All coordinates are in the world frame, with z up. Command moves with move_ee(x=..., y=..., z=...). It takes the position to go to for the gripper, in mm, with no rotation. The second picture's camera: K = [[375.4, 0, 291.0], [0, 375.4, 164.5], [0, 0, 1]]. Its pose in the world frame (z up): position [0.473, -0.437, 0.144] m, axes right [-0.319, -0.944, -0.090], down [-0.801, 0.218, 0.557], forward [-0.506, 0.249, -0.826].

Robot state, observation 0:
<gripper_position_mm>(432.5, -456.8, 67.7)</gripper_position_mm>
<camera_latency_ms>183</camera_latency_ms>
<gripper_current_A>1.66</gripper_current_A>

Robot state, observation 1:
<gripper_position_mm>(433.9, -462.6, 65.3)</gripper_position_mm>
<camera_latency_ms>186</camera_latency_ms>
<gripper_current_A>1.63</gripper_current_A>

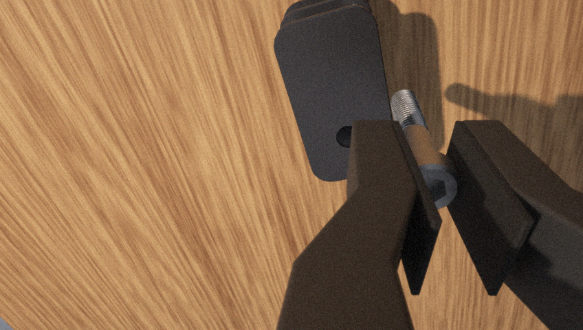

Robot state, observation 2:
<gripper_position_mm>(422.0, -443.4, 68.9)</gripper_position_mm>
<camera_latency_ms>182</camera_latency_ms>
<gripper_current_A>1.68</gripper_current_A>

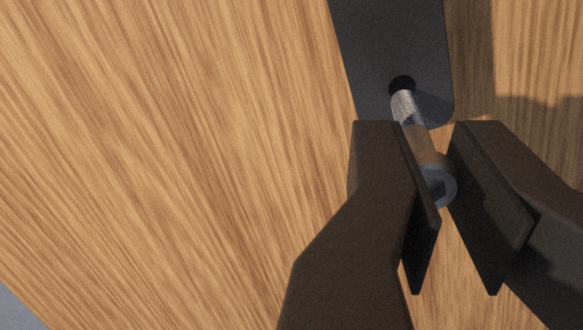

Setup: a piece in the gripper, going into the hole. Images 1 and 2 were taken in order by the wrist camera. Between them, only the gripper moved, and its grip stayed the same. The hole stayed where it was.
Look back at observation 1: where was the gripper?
(433.9, -462.6, 65.3)
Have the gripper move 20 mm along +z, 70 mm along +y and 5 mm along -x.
move_ee(x=417.0, y=-373.4, z=88.9)
